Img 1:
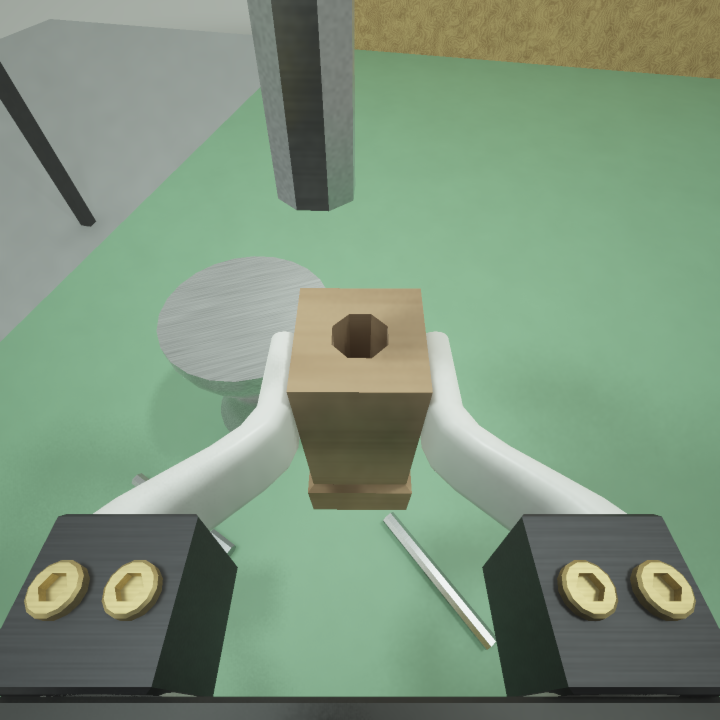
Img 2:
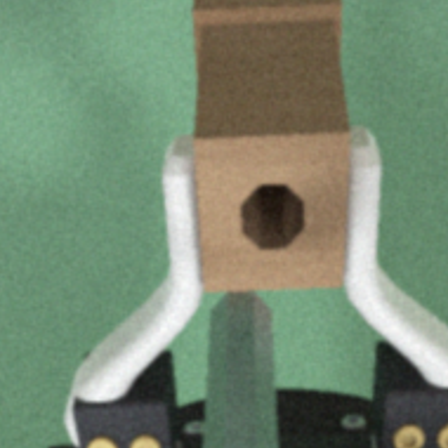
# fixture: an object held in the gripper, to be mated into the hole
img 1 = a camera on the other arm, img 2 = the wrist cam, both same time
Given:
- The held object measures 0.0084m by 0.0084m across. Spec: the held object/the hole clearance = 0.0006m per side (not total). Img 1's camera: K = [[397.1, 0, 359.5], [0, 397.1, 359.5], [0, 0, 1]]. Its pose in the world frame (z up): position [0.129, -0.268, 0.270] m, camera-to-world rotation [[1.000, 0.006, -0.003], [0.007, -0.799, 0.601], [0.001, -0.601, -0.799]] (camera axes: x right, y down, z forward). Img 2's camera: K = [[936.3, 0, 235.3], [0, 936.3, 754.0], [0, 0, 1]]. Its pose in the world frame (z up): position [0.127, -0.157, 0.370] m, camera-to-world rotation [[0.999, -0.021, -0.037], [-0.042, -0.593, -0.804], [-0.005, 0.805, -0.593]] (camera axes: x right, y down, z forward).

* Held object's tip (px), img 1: (317, 192)
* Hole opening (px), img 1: (360, 335)
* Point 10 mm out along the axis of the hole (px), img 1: (359, 293)
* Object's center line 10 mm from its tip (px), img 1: (309, 89)
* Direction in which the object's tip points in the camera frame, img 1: [0.00, 0.66, 0.75]
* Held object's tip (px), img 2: (241, 322)
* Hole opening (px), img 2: (272, 217)
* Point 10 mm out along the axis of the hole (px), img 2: (273, 251)
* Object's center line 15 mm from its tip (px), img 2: (240, 377)
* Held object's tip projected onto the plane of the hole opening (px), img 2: (241, 225)
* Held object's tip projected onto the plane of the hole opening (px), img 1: (331, 339)

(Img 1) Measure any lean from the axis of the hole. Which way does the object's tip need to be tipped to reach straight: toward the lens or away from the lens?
Away from the lens, by 6°.

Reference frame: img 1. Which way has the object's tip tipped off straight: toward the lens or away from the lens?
Toward the lens, by 6°.

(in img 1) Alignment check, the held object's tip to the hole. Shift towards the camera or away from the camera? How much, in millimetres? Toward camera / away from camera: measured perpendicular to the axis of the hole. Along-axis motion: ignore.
1 mm away

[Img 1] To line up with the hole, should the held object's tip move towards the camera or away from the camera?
Away
